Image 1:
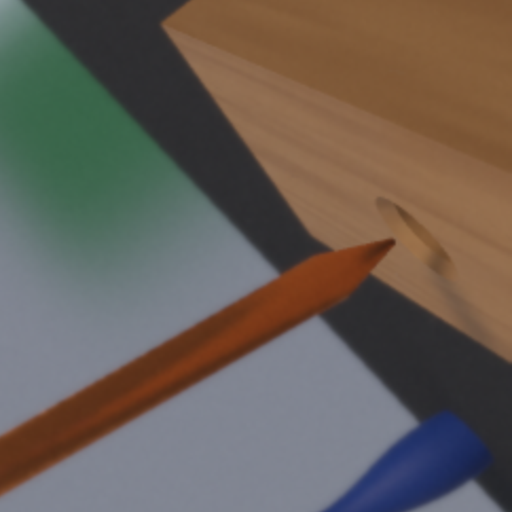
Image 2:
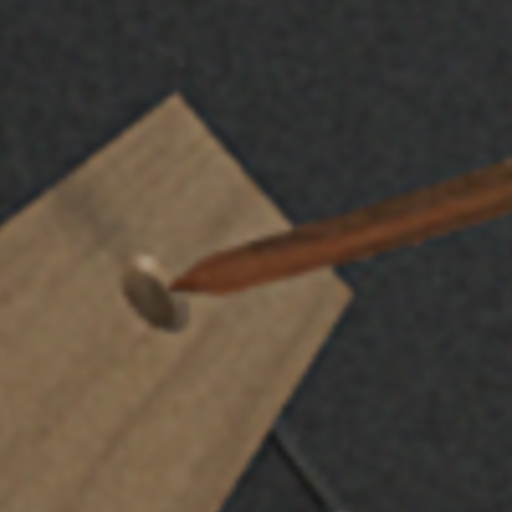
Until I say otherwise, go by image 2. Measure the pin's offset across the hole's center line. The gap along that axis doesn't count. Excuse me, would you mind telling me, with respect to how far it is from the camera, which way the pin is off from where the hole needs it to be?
Too far from the camera

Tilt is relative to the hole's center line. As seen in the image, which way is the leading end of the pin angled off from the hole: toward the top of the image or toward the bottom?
top

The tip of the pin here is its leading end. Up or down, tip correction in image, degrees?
Down 15°

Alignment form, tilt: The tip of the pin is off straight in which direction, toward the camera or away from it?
The tip is off straight by 10° away from the camera.

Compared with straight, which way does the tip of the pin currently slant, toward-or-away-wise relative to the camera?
Away from the camera

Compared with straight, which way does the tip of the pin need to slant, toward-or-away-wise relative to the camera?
Toward the camera
